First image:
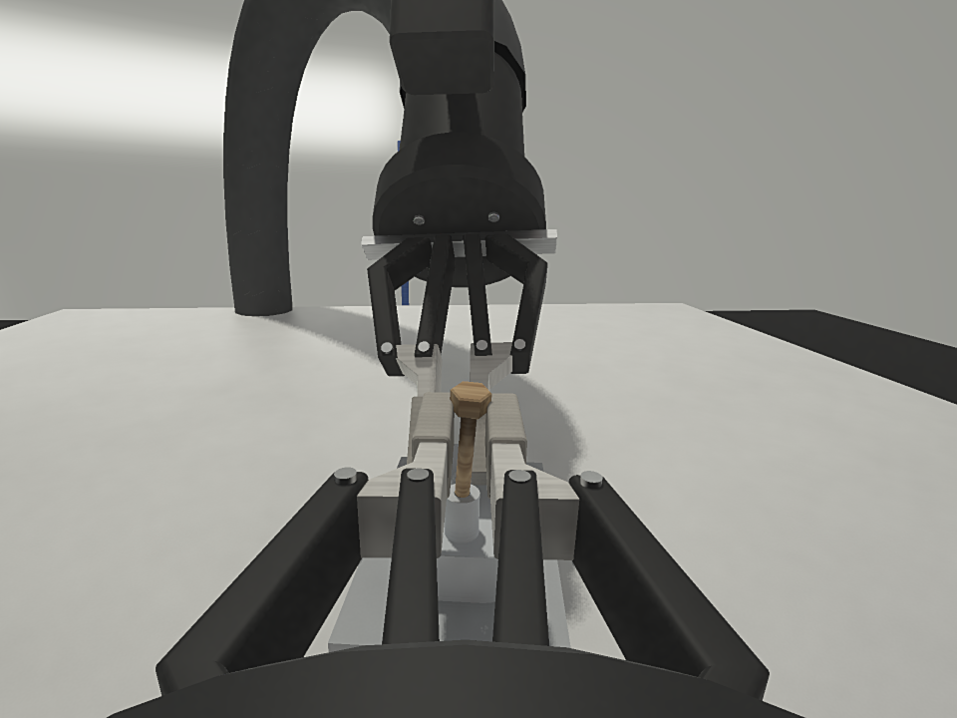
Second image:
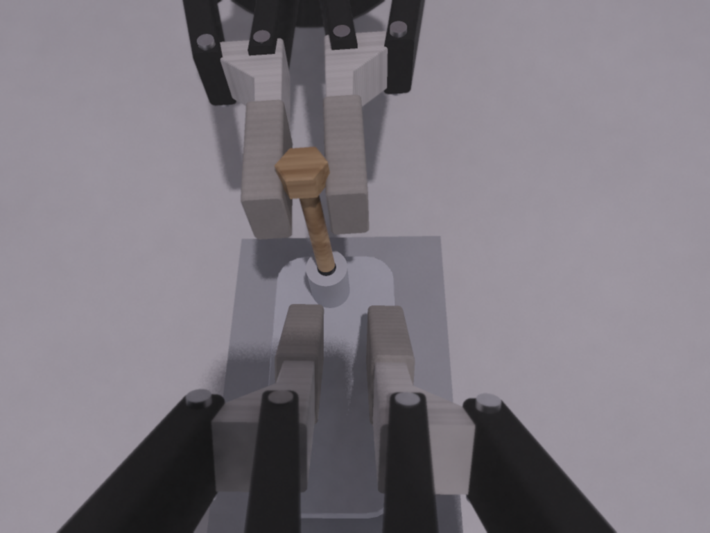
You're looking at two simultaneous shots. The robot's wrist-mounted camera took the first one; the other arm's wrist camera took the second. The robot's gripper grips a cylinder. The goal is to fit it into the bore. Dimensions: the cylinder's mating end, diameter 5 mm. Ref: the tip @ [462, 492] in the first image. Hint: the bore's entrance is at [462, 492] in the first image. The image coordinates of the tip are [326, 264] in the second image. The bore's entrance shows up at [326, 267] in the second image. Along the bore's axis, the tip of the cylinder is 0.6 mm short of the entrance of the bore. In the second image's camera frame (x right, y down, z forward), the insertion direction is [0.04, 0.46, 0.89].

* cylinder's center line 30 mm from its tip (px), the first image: [469, 416]
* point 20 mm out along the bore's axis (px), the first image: [462, 438]
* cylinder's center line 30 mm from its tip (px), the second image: [307, 190]
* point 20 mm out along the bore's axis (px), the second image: [319, 230]
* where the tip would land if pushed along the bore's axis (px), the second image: [326, 265]
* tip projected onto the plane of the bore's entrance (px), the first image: [462, 493]

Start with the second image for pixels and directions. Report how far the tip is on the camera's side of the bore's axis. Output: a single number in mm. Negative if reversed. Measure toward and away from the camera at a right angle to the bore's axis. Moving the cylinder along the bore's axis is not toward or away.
-0.5

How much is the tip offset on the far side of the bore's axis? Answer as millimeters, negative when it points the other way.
0.5

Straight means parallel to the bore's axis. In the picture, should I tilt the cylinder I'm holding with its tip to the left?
Yes

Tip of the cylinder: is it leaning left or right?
Right.

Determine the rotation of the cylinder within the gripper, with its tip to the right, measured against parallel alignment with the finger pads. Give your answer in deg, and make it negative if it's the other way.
3

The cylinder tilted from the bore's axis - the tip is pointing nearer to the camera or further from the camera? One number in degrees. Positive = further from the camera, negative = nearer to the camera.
-9

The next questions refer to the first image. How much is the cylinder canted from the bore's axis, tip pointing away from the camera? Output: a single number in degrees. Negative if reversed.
9

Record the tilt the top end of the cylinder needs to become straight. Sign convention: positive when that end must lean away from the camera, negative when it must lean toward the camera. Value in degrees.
9°
